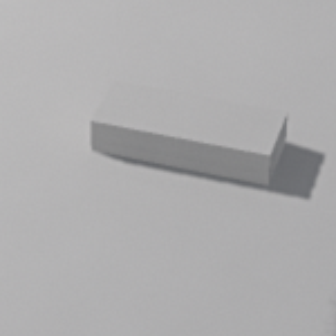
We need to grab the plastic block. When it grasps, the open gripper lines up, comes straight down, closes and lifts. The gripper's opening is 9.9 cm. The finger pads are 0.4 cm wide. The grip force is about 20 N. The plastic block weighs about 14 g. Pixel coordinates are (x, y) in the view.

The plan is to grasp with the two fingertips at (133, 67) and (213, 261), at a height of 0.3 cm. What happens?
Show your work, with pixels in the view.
Way in: clear.
The fingers overlap it by 0.9 cm from their tips.
Width at the pads: 2.5 cm
Once gripped, the pads press on it about 20° from head-on.
Weight: about 14 g
Center of mass: (189, 131), 0.9 cm horizontally from the middle of where it's gripped
The pads can hold that.
Answer: It's held firmly, and lifts cleanly.
